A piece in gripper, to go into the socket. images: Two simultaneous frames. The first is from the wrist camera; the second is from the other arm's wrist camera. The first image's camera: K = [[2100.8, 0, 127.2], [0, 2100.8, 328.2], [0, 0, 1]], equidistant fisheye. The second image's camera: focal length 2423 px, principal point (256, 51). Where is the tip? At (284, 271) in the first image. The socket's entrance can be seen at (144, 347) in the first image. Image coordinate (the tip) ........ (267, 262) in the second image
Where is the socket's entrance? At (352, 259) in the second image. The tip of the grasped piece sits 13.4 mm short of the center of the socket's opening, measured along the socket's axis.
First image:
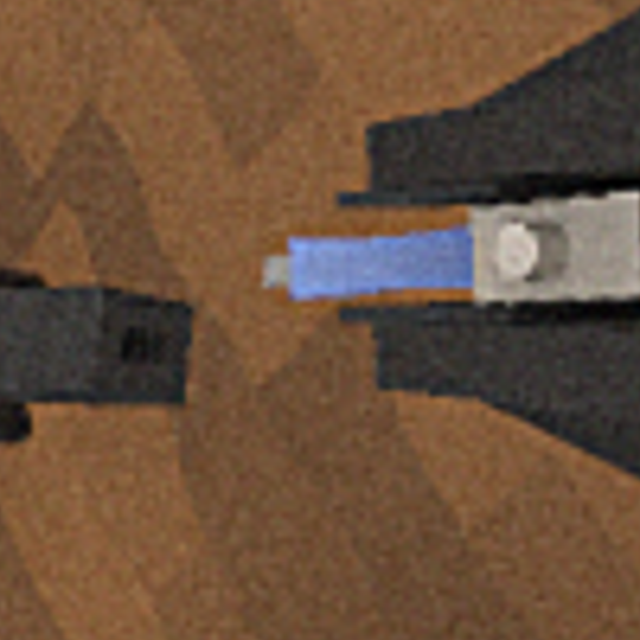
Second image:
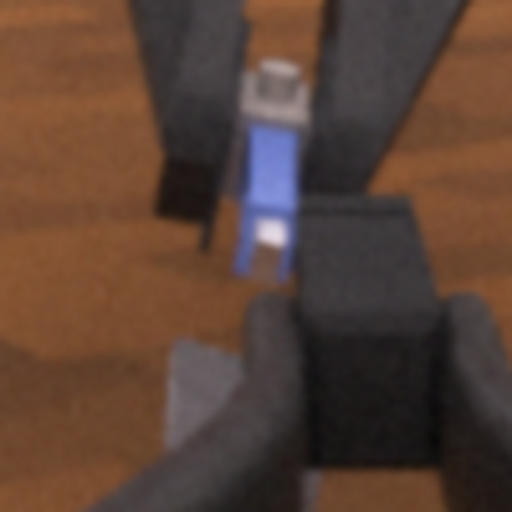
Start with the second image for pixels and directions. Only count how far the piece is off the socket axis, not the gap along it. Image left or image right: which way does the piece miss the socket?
Image left
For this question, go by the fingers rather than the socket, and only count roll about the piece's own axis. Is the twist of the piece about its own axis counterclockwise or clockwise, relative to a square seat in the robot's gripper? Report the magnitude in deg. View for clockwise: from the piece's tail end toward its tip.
0 degrees
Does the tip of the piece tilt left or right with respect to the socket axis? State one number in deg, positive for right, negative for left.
0
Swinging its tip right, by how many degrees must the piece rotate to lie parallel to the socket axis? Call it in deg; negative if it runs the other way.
0
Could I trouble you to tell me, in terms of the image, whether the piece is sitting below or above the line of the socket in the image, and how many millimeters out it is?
Below, 3.8 mm
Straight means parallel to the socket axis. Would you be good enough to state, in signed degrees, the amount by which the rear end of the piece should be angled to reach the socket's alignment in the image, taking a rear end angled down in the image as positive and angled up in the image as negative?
+5°
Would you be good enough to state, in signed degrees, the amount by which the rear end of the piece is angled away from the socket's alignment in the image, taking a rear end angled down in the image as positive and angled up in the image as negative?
-5°
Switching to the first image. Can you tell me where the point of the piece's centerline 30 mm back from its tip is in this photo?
(528, 253)
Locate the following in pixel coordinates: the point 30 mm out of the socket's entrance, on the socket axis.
(384, 344)
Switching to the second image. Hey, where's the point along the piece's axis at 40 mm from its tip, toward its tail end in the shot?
(266, 130)
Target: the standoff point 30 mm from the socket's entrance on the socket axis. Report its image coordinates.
(339, 179)
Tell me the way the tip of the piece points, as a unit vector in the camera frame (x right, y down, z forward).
[0.00, 0.26, -0.97]
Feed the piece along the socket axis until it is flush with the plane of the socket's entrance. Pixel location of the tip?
(267, 303)
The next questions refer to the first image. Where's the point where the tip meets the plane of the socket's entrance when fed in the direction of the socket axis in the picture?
(184, 276)
